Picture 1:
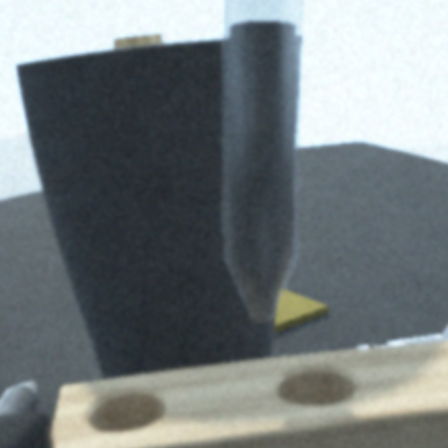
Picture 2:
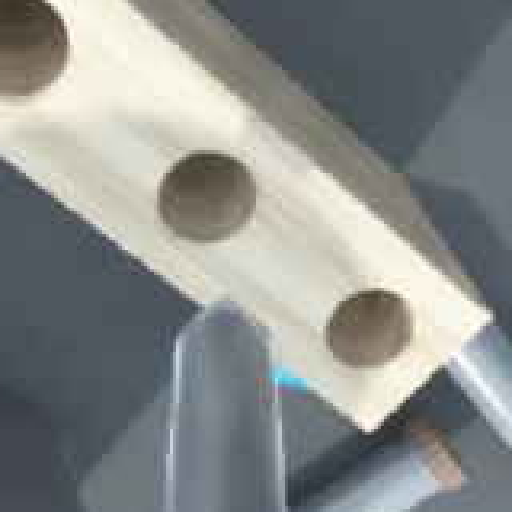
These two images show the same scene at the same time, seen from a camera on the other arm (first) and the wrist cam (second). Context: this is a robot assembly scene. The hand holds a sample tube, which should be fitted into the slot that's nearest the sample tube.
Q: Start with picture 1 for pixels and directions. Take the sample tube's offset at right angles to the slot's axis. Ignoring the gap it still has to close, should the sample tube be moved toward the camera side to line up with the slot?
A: Yes
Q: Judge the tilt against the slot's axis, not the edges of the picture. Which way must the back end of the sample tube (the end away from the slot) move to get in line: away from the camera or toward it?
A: Toward it
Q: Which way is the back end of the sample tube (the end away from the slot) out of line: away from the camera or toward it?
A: Away from the camera
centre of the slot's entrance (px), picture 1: (316,384)
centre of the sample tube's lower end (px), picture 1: (261,320)
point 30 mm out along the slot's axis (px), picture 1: (312,225)
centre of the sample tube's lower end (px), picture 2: (226,304)
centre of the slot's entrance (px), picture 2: (208,201)
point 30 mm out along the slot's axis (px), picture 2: (239,300)
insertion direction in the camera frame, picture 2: [-0.15, -0.48, 0.87]
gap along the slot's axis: 10.6 mm
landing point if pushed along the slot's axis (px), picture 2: (216,270)
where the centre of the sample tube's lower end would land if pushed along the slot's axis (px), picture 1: (265,371)
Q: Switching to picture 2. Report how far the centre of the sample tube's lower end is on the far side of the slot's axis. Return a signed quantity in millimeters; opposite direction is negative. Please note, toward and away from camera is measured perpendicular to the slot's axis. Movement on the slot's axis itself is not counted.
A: 11.1
